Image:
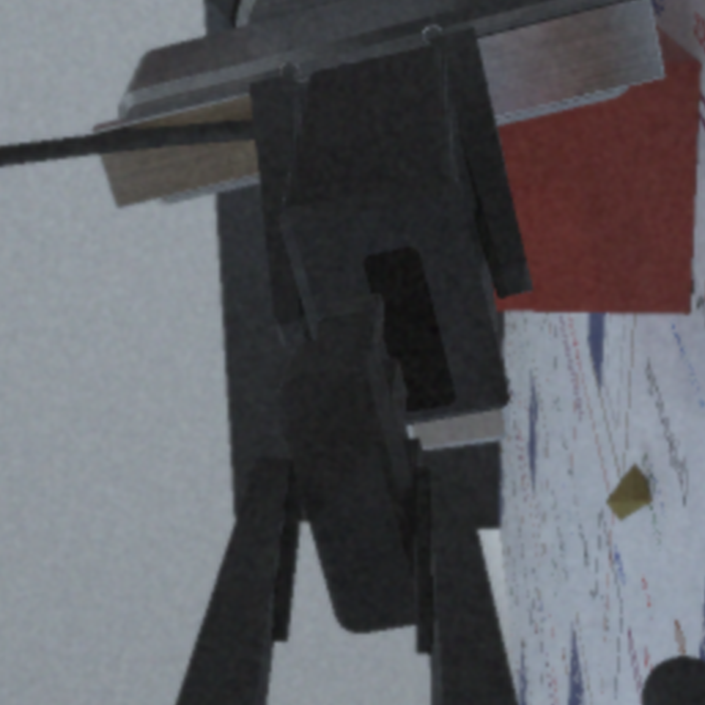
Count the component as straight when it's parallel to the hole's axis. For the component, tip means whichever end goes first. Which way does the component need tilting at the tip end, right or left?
Left
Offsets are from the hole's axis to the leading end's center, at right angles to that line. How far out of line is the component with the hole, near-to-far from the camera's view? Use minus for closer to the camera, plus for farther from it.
-0.9 mm
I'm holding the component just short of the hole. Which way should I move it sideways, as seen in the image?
Right.
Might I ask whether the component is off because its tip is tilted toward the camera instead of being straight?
No
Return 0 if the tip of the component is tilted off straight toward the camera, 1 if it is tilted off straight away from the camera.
1
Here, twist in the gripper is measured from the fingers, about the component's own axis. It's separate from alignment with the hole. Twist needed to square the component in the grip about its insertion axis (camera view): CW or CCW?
CW
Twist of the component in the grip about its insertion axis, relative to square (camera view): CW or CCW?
CCW
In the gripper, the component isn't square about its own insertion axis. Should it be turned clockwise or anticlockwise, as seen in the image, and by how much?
clockwise, 17°
